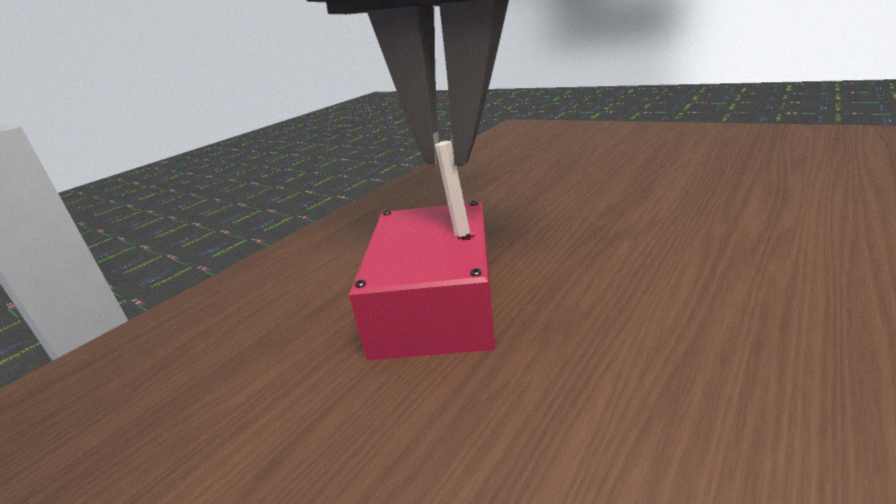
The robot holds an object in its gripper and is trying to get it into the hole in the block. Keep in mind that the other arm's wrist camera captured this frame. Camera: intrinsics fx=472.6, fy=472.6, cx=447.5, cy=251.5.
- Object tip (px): (462, 233)
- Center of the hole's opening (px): (466, 236)
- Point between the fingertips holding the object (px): (446, 164)
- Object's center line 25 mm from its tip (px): (453, 192)

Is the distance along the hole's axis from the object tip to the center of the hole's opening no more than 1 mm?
Yes
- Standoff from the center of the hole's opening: 0.6 mm
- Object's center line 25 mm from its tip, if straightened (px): (457, 192)
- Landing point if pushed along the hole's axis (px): (462, 234)

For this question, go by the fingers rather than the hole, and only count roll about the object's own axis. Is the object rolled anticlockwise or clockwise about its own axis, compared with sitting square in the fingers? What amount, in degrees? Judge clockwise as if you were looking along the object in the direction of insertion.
Can't tell exactly from this view: probably between 3° anticlockwise and 34° anticlockwise. I'd look again from closer, or from another side.

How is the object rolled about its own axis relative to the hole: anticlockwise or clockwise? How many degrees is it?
Unclear from this view: probably between 22° clockwise and 10° anticlockwise. I'd look again from closer, or from another side.

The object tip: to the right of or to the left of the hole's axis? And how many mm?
1.9 mm left

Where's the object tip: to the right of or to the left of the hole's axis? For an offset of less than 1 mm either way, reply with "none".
Left

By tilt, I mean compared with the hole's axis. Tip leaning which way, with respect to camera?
Toward the camera.

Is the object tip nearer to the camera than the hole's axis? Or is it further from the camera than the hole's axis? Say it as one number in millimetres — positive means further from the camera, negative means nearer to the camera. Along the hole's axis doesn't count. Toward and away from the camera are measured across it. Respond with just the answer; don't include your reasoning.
+3.4

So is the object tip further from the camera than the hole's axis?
Yes

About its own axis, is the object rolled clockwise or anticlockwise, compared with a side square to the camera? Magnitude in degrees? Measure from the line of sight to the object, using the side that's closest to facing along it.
Unclear from this view: probably between 30° clockwise and 1° anticlockwise. A closer look or another angle would help.
